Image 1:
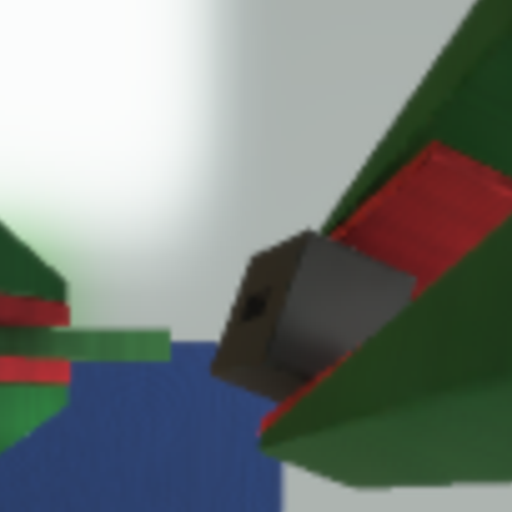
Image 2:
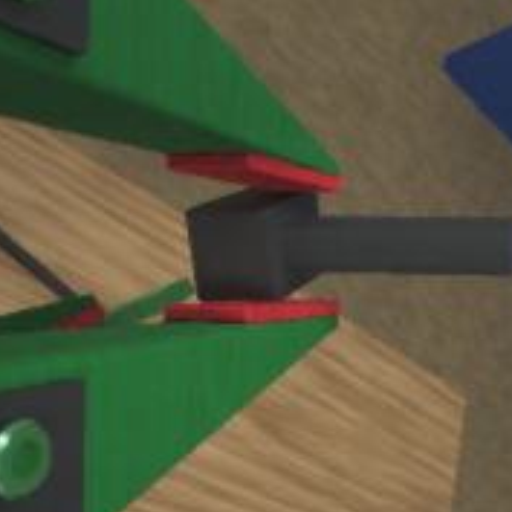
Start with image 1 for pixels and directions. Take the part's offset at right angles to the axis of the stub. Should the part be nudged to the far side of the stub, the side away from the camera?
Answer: No
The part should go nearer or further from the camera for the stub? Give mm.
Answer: Nearer, 2 mm.
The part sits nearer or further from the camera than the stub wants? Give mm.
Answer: Further, 2 mm.
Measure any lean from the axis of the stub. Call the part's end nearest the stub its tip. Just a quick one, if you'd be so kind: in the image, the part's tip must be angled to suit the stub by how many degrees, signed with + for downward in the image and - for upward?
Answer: +21°
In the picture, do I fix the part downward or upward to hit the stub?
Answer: Fix it downward in the picture.
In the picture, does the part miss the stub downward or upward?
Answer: It misses upward in the picture.
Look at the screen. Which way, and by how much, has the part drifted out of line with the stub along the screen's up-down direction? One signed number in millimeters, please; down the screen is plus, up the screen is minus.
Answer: -4 mm
